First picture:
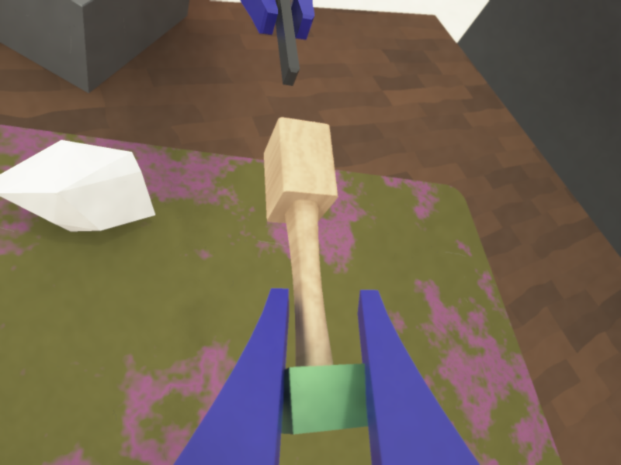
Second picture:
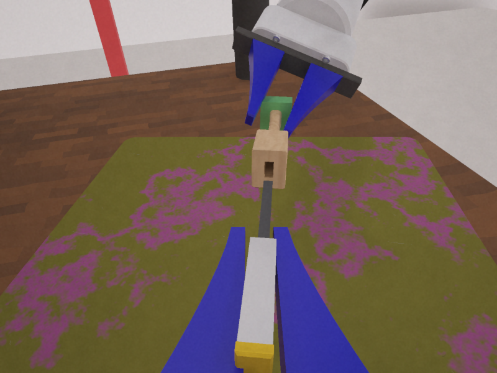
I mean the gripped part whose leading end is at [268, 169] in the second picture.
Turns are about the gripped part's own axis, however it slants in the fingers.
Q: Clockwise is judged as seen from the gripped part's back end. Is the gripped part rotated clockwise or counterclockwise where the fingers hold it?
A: clockwise
